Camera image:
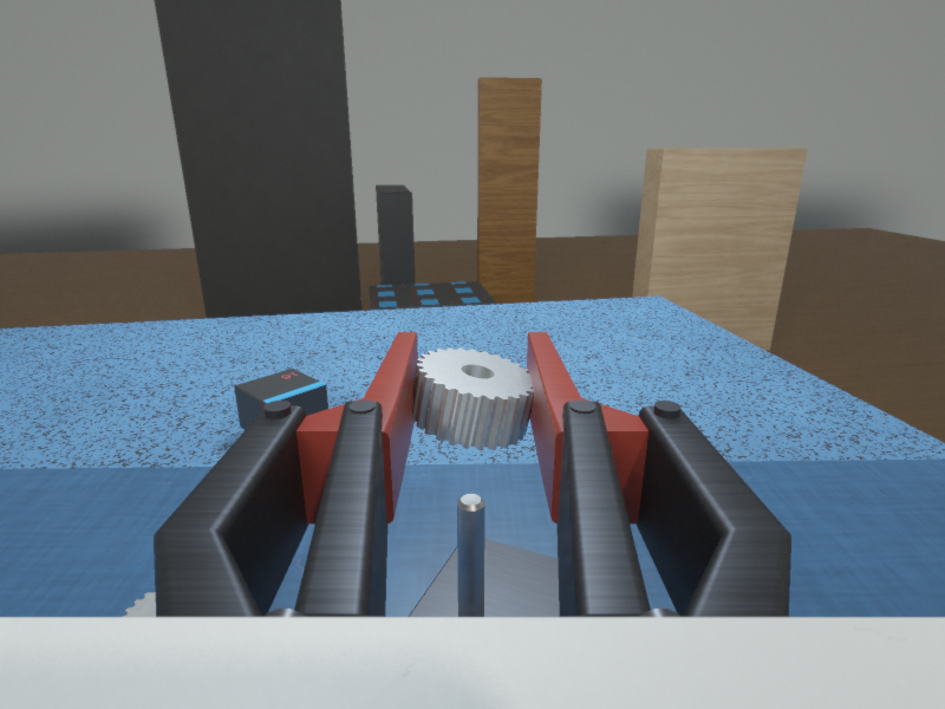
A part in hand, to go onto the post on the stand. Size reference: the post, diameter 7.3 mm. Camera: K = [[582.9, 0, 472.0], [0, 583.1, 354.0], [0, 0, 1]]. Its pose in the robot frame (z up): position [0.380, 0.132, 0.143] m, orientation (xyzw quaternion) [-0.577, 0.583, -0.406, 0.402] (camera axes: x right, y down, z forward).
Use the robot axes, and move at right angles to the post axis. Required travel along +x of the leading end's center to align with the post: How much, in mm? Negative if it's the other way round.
-4
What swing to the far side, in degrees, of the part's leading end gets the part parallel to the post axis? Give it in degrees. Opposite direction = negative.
-1
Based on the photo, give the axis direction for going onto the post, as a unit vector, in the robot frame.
[0.00, 0.00, -1.00]
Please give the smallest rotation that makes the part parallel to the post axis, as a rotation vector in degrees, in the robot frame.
[-11, 1, 0]
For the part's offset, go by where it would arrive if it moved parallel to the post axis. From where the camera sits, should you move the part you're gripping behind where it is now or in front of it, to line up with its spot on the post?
In front
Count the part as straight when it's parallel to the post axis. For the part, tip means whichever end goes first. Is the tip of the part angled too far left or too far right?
Too far left
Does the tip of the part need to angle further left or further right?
Further right
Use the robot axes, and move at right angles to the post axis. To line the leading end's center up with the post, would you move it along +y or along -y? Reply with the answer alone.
-y
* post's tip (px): (470, 499)
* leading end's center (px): (468, 418)
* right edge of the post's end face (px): (481, 499)
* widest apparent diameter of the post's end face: 20 px
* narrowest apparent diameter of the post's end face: 12 px
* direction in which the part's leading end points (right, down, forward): [-0.18, 0.92, 0.35]
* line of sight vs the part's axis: 63°
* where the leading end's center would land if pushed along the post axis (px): (468, 491)
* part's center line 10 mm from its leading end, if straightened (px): (468, 382)
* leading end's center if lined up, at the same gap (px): (470, 425)
